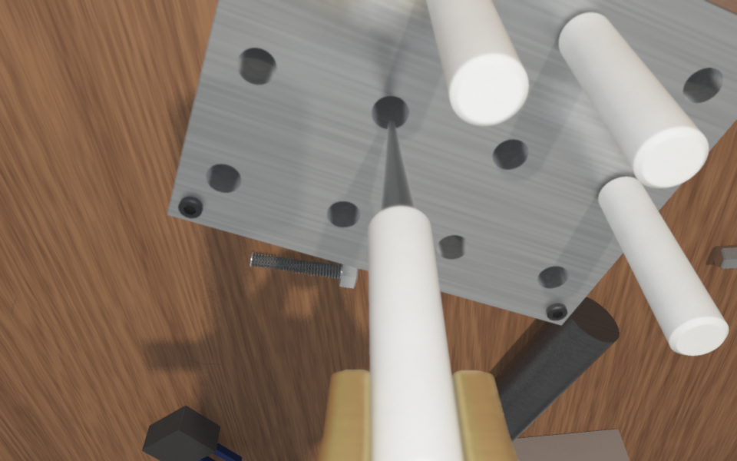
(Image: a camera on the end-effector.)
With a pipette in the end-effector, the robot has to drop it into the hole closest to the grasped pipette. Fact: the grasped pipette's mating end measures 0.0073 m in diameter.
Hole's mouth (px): [390, 112]
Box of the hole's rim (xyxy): [371, 95, 409, 129]
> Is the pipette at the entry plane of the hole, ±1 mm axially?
No
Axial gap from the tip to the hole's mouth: 6.3 mm
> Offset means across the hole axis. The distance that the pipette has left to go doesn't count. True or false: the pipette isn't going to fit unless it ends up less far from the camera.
False
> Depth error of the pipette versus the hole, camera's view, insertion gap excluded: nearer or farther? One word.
nearer
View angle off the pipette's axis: 30 degrees
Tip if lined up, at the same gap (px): [391, 126]
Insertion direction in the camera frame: [-0.01, -0.63, 0.78]
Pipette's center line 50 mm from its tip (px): [403, 276]
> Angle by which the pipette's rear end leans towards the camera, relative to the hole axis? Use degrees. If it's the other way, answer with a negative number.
0
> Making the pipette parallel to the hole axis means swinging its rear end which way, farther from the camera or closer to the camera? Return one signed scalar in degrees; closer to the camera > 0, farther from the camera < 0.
0
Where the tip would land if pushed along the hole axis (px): [390, 110]
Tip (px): [391, 123]
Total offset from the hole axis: 0.7 mm
